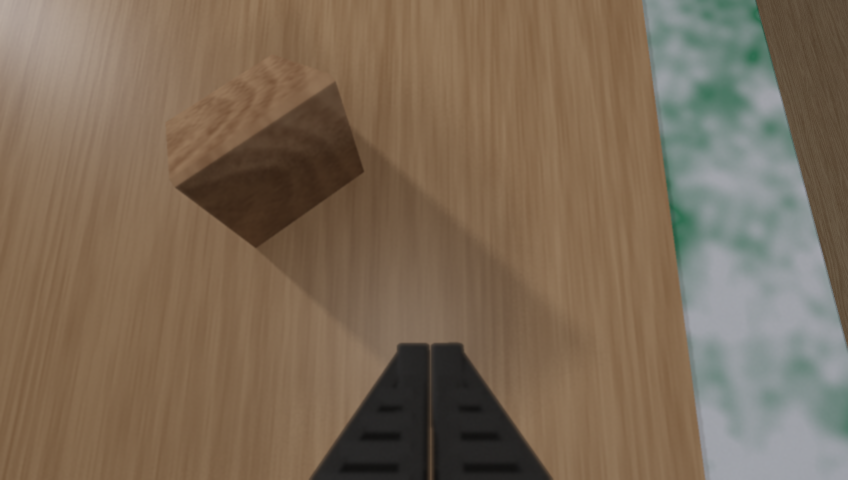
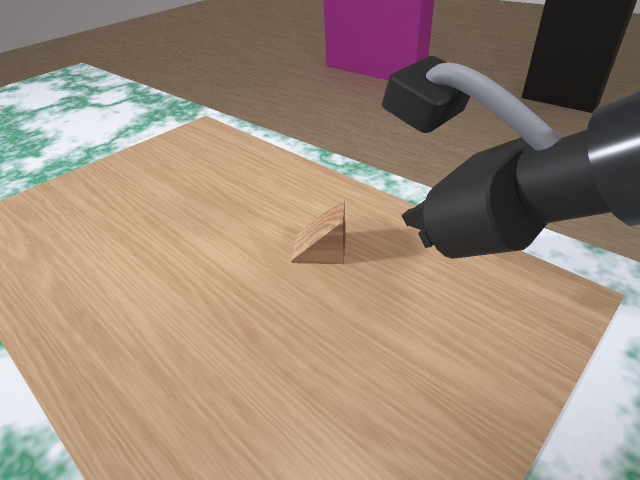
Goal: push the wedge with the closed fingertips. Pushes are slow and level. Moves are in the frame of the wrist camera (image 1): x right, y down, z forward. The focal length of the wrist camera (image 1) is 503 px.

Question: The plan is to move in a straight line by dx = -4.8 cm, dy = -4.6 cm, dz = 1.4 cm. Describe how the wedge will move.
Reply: It slides, and turns clockwise by about 35° (seen from above).

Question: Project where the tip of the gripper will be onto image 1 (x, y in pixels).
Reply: (195, 119)
